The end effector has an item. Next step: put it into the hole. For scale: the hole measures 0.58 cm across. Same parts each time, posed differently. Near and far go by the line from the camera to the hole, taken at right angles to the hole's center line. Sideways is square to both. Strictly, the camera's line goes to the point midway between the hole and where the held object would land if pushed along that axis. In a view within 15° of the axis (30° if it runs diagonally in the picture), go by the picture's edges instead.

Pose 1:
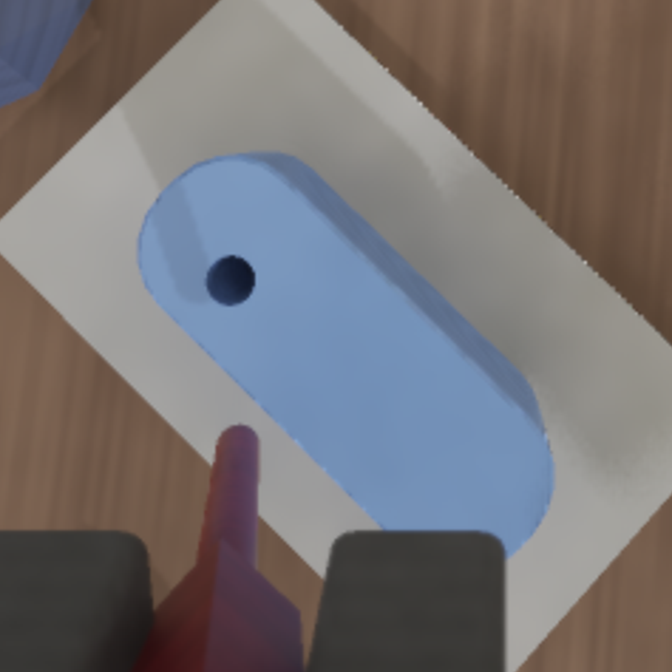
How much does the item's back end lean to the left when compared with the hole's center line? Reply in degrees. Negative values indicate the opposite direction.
-10

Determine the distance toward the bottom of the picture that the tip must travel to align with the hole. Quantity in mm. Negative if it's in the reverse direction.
-15.6

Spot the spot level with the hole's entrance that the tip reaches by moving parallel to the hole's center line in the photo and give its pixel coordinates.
(258, 417)

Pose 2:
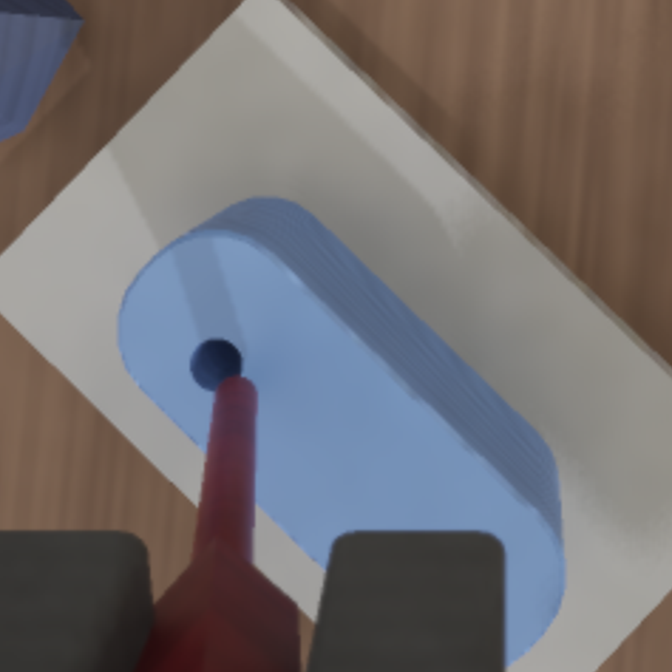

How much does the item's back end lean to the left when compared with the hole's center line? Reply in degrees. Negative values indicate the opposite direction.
-13

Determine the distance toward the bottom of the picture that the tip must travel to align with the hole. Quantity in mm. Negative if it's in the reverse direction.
-2.4

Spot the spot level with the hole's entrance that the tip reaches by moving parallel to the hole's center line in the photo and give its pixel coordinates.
(244, 387)

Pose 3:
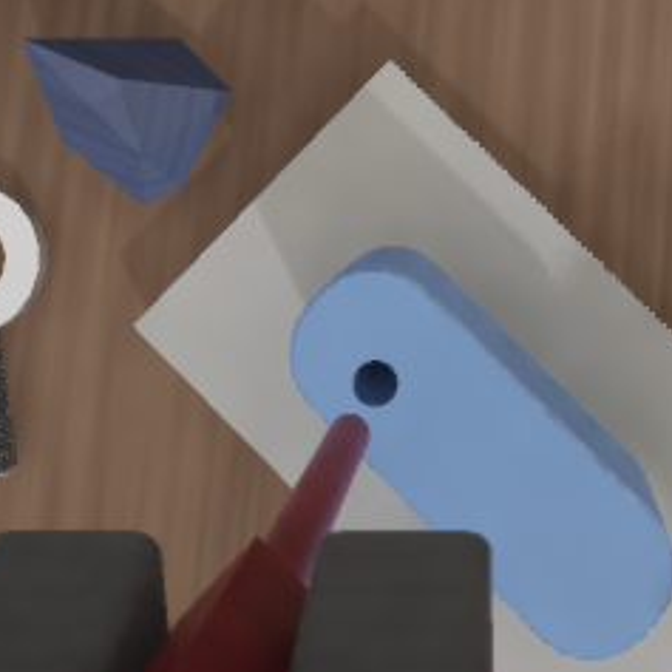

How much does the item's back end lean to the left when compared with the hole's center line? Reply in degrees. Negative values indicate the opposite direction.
0

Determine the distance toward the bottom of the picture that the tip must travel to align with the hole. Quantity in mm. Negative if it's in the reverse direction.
0.0

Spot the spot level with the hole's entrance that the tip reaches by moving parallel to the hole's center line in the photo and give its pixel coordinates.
(375, 383)

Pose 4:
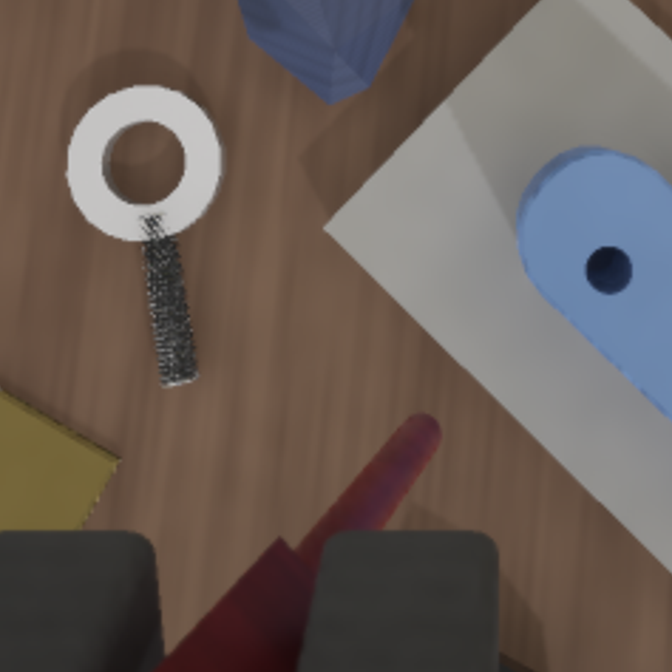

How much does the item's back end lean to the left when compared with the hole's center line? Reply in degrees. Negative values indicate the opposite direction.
8

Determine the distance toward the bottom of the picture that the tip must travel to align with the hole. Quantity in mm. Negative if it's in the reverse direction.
-15.0

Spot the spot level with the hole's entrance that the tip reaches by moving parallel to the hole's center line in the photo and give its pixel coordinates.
(431, 396)

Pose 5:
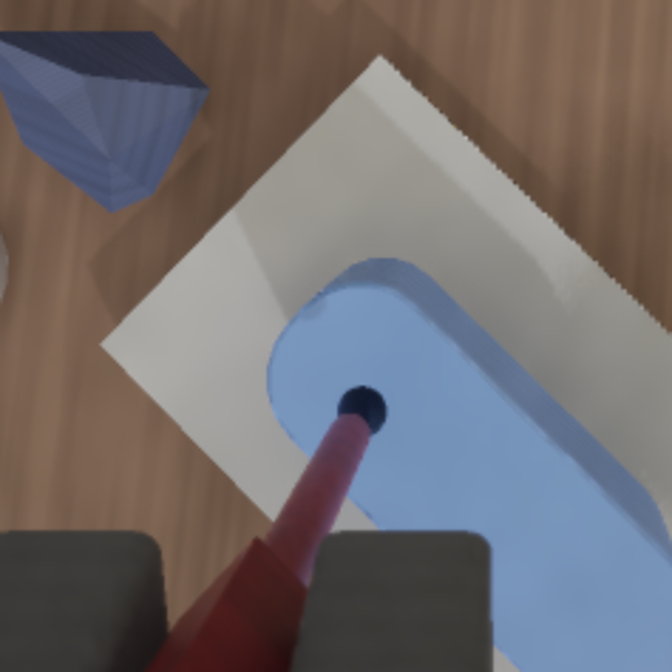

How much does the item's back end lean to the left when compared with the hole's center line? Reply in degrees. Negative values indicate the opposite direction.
0

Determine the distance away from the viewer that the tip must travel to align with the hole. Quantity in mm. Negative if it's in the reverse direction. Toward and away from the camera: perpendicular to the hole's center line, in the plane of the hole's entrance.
0.0

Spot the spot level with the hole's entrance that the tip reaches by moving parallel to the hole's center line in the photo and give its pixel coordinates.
(361, 412)
